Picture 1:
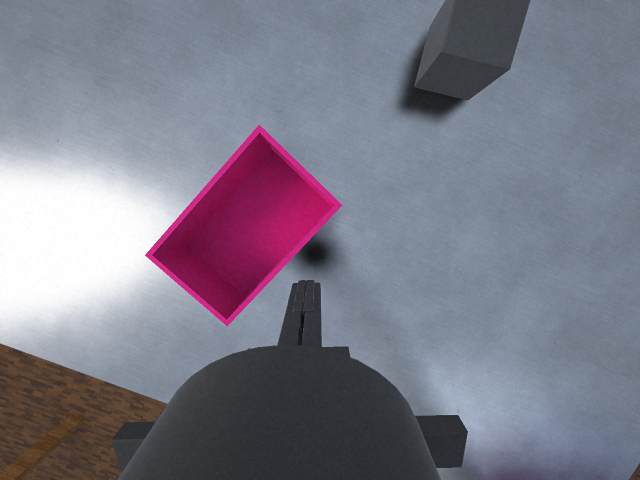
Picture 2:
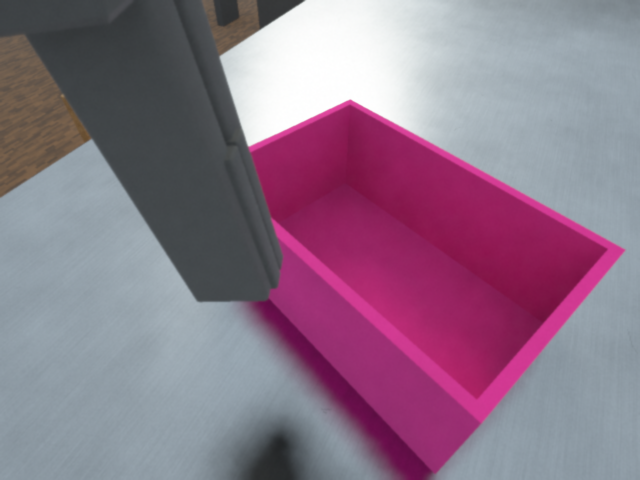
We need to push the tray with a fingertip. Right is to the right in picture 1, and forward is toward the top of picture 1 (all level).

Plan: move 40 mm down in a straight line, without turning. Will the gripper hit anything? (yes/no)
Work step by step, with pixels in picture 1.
Path of the gripper's tip: (306, 294) to (309, 278)
Height above the table: 71 mm to 31 mm
Nothing is in the way.
Answer: no
